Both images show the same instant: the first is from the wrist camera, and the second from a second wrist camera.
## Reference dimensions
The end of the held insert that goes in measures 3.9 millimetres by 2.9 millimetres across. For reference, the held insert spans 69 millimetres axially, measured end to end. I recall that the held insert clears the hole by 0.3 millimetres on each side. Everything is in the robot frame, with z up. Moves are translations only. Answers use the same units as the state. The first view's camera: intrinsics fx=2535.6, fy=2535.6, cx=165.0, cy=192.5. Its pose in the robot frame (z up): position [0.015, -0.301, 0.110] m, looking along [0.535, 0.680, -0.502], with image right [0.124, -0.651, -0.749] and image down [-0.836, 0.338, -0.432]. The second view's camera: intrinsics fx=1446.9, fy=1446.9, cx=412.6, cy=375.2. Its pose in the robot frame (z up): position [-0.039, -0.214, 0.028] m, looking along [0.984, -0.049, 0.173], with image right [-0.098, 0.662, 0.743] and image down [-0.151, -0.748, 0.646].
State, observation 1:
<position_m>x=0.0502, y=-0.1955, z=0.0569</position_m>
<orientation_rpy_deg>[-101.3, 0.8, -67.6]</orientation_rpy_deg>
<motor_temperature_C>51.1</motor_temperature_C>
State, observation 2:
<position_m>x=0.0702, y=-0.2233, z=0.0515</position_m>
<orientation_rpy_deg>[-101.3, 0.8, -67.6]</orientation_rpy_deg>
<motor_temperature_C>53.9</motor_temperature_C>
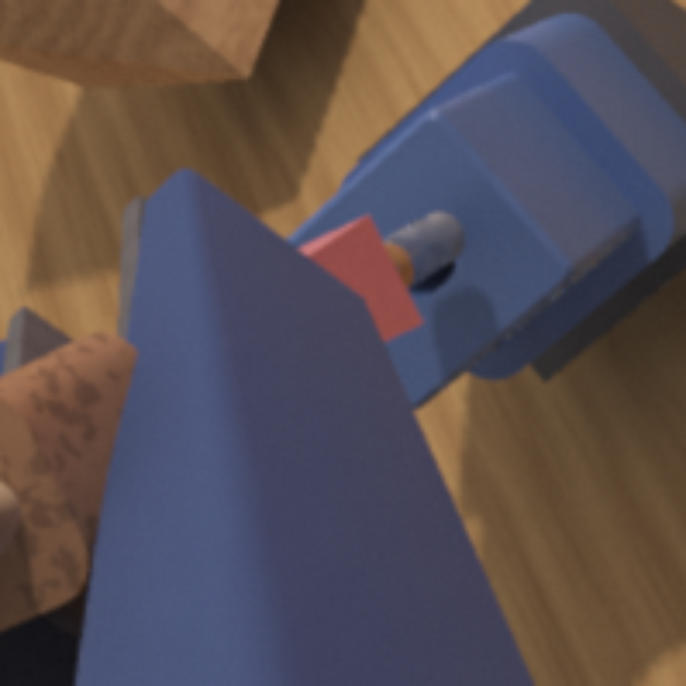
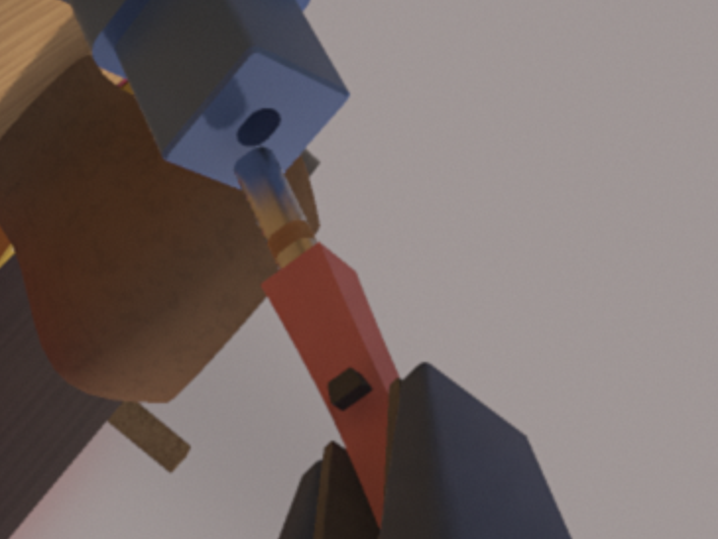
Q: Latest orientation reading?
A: [-101.3, 0.8, -67.6]

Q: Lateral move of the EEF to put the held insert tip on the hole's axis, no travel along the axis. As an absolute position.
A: x=0.0691, y=-0.2213, z=0.0512

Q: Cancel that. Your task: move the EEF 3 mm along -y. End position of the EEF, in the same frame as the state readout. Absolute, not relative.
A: x=0.0702, y=-0.2263, z=0.0515
